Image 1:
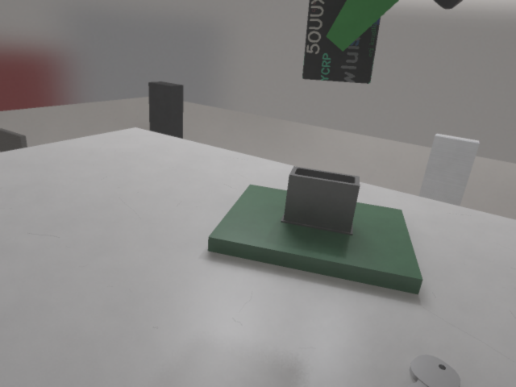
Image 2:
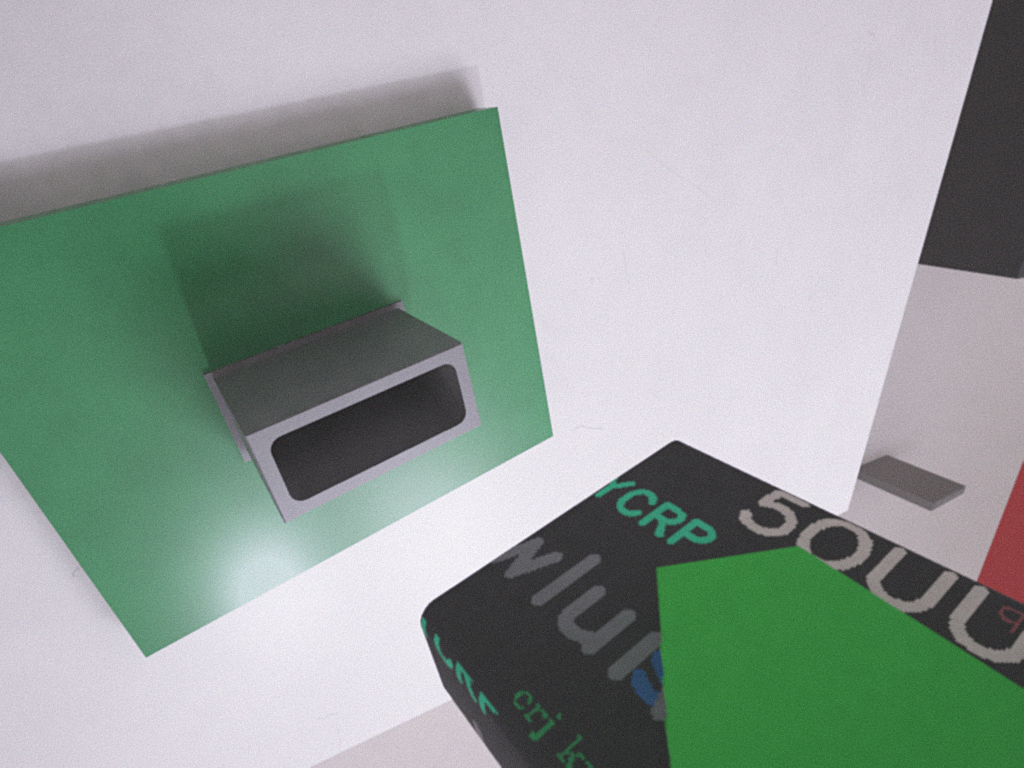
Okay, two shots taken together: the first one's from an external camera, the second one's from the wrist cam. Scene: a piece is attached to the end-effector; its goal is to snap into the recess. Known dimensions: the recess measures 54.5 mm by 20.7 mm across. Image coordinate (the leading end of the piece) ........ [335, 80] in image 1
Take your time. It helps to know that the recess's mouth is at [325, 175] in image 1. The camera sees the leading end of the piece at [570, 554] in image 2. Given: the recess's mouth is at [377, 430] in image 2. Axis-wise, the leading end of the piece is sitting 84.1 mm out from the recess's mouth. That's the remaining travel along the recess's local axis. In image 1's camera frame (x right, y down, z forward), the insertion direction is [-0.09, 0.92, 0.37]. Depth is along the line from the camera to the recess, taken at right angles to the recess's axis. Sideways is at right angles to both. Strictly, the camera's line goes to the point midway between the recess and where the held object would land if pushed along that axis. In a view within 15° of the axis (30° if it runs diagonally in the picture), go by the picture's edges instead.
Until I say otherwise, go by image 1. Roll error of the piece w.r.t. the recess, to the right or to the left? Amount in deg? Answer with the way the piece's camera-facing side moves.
0°

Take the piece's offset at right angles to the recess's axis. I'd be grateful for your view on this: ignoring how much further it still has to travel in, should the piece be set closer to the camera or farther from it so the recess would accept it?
farther

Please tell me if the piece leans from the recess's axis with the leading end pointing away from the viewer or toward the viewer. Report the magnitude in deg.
0°

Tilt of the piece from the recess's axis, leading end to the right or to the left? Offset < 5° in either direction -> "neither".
neither

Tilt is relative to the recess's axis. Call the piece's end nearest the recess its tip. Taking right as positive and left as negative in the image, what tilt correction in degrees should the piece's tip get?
-2°

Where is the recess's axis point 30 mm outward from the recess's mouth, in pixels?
[330, 143]

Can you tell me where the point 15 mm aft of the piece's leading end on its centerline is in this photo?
[338, 60]

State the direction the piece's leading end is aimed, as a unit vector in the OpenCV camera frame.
[-0.05, 0.93, 0.36]

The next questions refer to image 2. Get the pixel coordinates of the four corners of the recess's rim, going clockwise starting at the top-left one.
[265, 442], [453, 359], [468, 420], [294, 505]

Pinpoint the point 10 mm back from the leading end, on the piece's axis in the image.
[614, 589]

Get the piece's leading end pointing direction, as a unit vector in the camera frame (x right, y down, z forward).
[-0.58, -0.30, 0.76]

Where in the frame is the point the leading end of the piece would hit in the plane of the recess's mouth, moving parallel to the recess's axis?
[375, 387]

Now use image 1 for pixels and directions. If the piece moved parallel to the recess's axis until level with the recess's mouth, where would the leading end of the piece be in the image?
[320, 179]

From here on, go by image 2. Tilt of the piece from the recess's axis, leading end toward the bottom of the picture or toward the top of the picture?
Down

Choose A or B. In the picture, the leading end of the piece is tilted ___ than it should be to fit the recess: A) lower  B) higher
A

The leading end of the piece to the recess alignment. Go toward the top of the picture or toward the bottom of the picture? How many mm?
8.1 mm down

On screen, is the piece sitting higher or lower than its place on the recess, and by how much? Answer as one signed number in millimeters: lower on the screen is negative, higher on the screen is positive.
+8.1 mm
